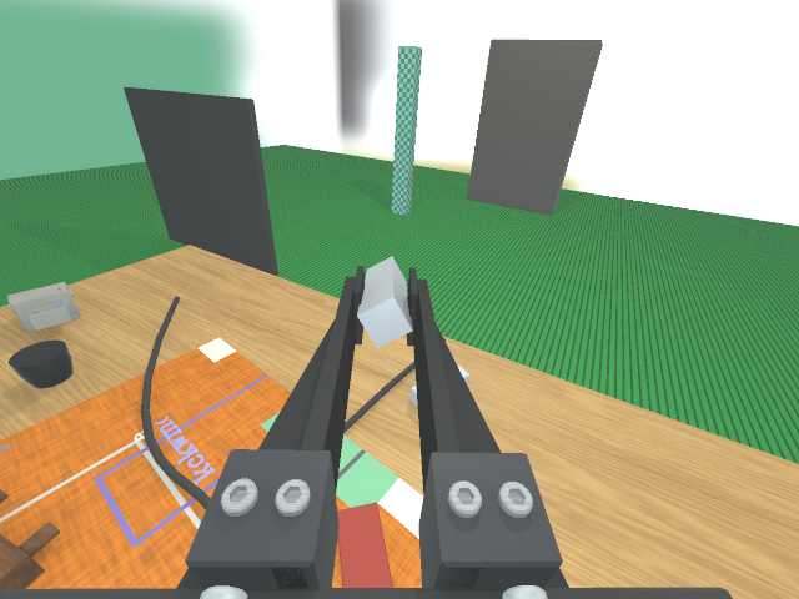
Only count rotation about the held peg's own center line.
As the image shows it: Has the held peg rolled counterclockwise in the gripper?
yes
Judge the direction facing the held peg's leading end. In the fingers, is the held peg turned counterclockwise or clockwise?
clockwise
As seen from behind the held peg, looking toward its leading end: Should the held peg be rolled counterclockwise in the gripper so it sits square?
no
